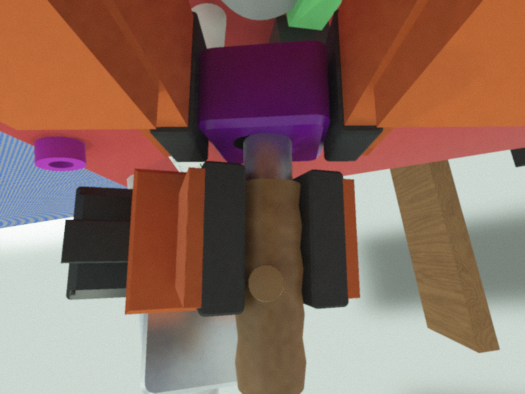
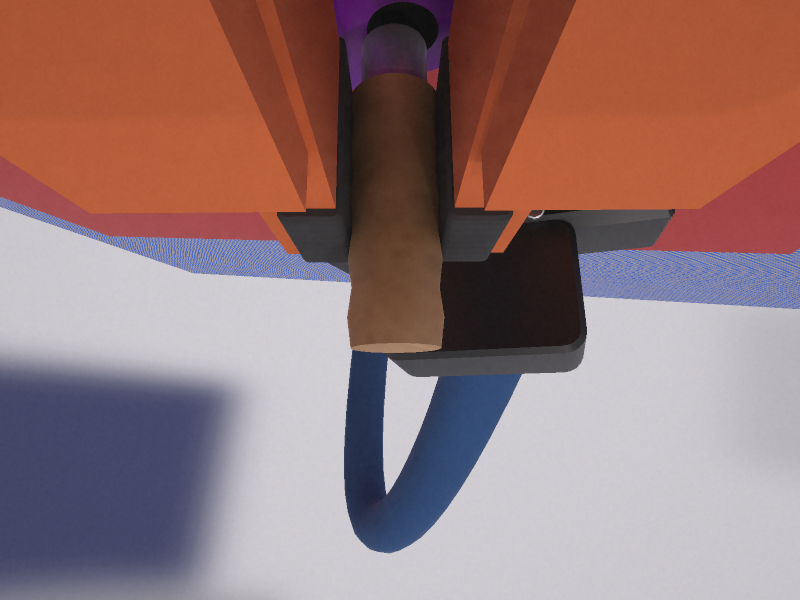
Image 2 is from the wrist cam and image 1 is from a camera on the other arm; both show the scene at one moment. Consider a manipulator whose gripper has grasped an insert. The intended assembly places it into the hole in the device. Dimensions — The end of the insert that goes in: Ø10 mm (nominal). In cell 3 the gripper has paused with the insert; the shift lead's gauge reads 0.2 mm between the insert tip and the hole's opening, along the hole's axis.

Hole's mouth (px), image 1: (257, 143)
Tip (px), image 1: (267, 141)
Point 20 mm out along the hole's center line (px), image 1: (257, 237)
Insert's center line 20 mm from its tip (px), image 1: (268, 237)
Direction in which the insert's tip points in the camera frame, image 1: [-0.01, -0.98, 0.18]
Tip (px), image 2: (394, 47)
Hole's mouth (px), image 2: (402, 31)
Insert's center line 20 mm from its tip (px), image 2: (394, 166)
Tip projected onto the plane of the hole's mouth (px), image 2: (394, 46)
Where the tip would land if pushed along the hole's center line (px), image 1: (267, 140)

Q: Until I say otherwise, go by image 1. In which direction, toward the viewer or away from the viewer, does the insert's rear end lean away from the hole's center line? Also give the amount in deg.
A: 0.8 degrees toward

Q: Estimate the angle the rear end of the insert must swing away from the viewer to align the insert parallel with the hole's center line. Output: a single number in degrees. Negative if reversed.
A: 0.8

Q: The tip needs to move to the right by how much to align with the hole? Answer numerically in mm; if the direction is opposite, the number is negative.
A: -2.1

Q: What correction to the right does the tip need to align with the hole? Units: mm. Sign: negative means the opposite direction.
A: -2.1

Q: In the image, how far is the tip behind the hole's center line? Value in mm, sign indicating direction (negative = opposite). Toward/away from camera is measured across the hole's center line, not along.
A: -2.3

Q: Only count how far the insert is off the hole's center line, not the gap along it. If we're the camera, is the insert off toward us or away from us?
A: toward us

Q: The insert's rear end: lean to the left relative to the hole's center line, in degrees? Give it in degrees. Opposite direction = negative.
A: -0.3

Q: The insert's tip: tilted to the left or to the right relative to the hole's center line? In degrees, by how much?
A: 0.3 degrees left
